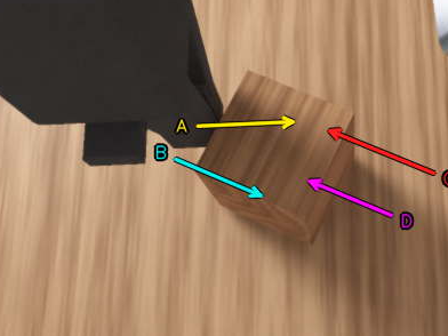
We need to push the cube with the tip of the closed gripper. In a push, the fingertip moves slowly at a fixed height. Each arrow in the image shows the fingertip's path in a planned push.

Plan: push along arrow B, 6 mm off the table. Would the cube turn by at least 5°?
Yes.
